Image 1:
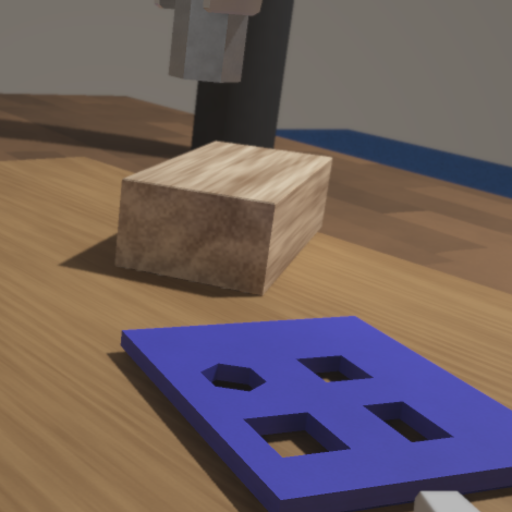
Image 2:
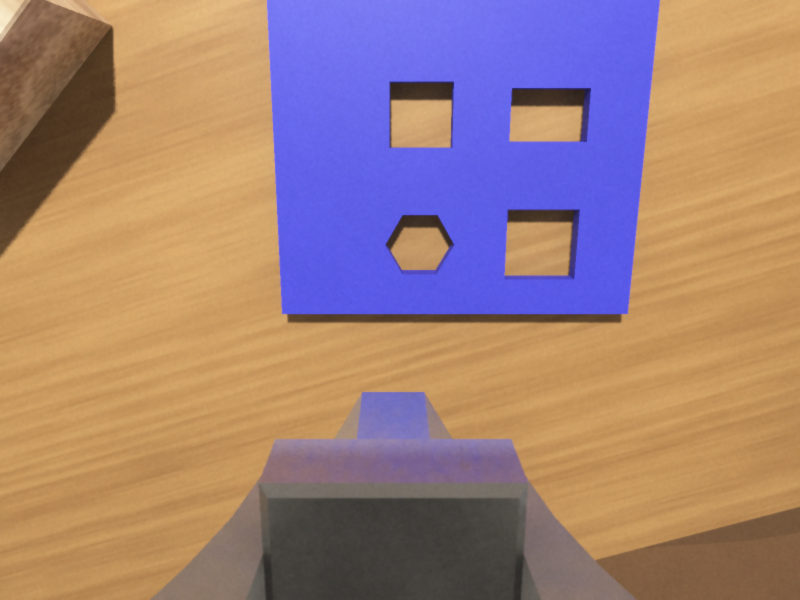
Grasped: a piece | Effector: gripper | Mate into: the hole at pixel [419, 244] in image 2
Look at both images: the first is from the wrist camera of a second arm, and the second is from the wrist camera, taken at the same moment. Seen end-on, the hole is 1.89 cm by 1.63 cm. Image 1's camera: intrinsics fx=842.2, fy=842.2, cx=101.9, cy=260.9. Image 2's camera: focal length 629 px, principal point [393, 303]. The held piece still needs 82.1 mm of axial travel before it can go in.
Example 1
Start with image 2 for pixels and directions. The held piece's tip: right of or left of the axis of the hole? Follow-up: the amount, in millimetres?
7.2 mm left
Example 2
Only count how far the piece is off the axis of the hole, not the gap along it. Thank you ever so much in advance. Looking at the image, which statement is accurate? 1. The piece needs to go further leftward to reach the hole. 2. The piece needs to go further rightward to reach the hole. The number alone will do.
2
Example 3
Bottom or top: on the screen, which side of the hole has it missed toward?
bottom
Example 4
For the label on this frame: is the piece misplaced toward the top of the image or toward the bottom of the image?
Bottom
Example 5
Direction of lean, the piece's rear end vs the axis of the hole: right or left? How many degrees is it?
0 deg
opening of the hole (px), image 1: [233, 376]
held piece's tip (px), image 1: [204, 78]
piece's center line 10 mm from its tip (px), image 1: [208, 38]
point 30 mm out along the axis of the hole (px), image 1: [246, 277]
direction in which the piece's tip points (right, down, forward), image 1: [-0.08, 0.95, 0.29]
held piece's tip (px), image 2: [393, 440]
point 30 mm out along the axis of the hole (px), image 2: [425, 268]
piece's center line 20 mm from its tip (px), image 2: [393, 518]
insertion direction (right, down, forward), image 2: [0.00, -0.26, 0.96]
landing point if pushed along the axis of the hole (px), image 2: [393, 301]
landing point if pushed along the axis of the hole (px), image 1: [172, 370]
